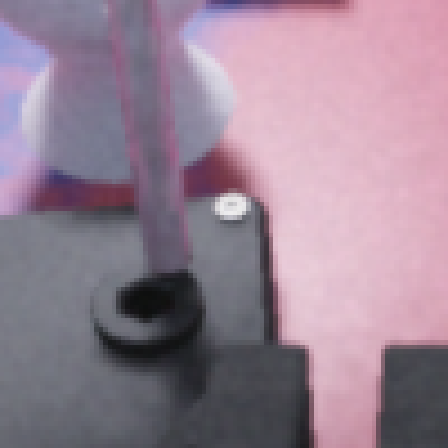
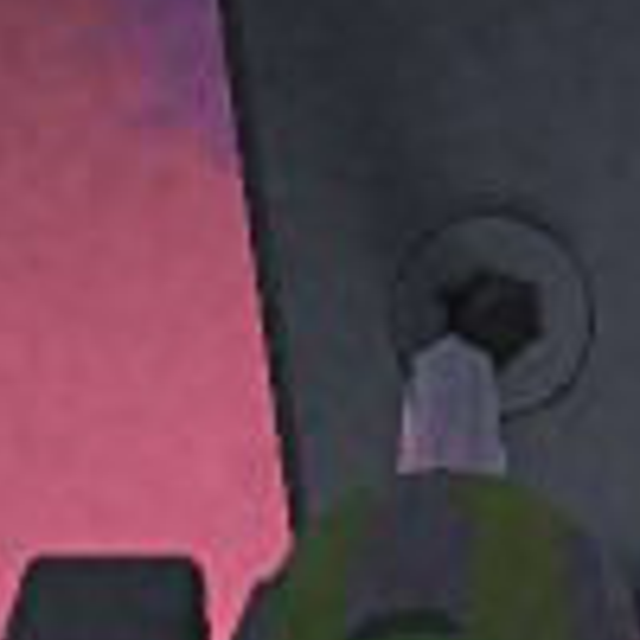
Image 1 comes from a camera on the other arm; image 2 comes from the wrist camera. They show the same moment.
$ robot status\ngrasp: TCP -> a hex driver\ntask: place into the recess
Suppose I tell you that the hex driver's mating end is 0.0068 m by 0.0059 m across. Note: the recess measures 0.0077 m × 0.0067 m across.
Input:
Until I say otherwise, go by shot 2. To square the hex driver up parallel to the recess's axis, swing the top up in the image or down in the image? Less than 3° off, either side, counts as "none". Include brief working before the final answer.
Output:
Leading end at (452, 378)
50 mm back along its center line: (448, 510)
If it were straight, that would be at (398, 218)
The difference has a component of 281.4 px down in the image
At about 16.08 px/mm, that's 281.4 / 16.08 = 17.5 mm
Its top leans asin(17.5 / 50) = 20° that way, so its leading end points up in the image
=> up

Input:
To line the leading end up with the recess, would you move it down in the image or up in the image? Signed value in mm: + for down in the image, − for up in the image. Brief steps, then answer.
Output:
Leading end at (452, 378), recess at (490, 312)
Gap along the axis ≈ 1.2 mm
Pushed straight in, it lands at (453, 381)
Its miss has a component of 68.8 px down in the image
Scale that way ≈ 12.69 px/mm
Offset = 68.8 / 12.69 = 5.4 mm
=> -5.4

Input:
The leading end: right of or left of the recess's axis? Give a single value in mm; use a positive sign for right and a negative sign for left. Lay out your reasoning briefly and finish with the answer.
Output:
Leading end at (452, 378), recess at (490, 312)
Gap along the axis ≈ 1.2 mm
Pushed straight in, it lands at (453, 381)
Its miss has a component of 36.2 px left
Scale that way ≈ 12.94 px/mm
Offset = 36.2 / 12.94 = 2.8 mm
=> -2.8

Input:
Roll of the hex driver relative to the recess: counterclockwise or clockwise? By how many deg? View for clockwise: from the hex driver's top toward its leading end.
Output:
9° clockwise
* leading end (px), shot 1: (169, 266)
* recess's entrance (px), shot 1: (146, 299)
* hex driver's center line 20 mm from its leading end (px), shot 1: (151, 137)
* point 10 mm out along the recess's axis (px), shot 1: (135, 251)
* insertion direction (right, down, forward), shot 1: [0.00, 0.65, 0.76]
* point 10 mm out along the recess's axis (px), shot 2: (483, 283)
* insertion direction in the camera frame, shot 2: [0.01, 0.16, 0.99]
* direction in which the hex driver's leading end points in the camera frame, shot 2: [-0.05, -0.20, 0.98]
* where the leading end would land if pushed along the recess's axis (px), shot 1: (170, 271)

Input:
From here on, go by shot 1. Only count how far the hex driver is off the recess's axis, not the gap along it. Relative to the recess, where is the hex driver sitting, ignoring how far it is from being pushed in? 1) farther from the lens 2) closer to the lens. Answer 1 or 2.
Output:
1

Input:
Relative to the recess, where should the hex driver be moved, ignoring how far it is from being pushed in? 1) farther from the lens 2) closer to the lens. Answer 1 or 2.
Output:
2
